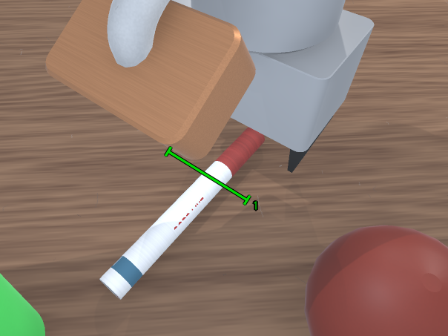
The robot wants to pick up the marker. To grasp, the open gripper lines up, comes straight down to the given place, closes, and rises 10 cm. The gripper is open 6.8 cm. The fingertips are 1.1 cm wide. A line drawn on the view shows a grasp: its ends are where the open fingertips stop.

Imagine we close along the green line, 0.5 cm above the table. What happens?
It's held firmly, and lifts cleanly.
